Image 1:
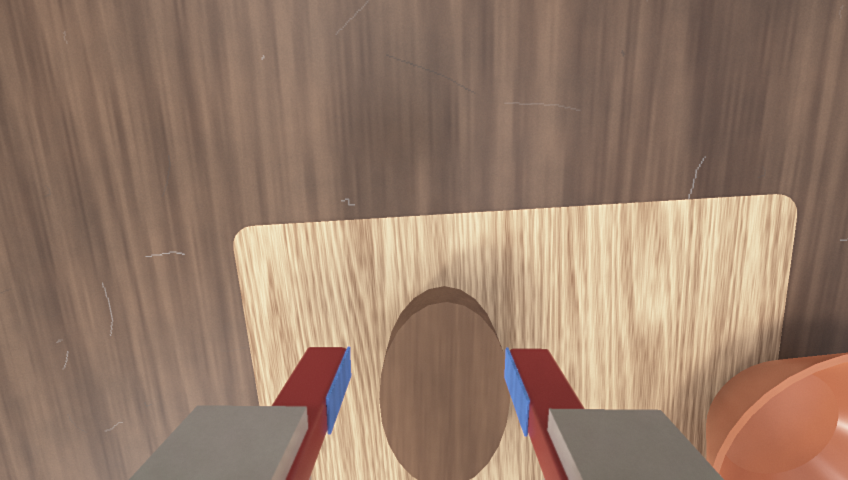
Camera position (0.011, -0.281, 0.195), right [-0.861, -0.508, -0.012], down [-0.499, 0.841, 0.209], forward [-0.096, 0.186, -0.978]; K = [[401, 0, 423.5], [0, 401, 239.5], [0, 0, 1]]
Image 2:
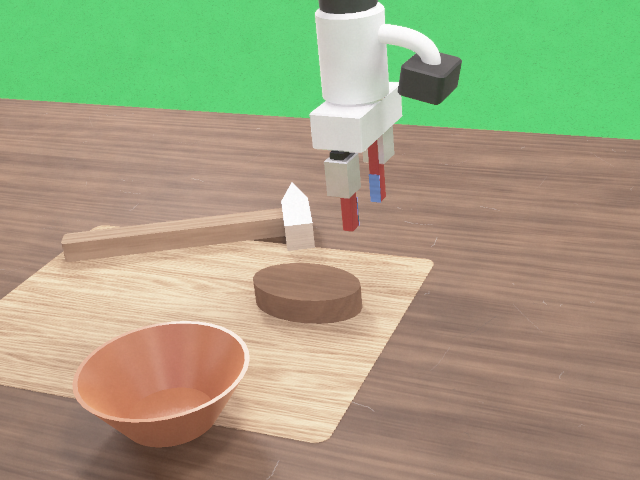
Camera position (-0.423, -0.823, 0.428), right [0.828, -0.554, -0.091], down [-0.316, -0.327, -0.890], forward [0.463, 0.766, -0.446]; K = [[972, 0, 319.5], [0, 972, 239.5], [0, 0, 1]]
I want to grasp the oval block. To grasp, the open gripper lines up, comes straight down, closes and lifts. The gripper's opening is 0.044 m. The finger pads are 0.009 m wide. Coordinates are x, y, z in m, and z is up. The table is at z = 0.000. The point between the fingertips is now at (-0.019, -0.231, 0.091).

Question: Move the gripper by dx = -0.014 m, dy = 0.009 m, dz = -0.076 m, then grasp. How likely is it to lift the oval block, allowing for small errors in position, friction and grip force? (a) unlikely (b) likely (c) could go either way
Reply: a

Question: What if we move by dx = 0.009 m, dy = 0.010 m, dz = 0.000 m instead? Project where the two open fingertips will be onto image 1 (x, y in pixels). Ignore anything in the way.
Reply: (308, 373) and (460, 375)

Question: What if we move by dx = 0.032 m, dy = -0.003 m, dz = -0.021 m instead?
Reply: (283, 275) and (417, 276)

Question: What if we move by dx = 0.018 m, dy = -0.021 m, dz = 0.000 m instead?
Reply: (329, 270) and (491, 271)

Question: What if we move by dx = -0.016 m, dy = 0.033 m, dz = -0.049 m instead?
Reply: (368, 381) and (472, 382)

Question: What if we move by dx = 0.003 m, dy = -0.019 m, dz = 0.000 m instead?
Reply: (374, 302) and (533, 303)

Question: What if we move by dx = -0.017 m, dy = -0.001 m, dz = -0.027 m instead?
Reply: (409, 344) and (533, 345)

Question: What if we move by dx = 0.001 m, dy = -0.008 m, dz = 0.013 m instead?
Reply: (353, 361) and (530, 362)

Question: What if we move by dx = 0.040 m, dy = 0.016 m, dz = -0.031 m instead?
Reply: (247, 300) and (369, 301)
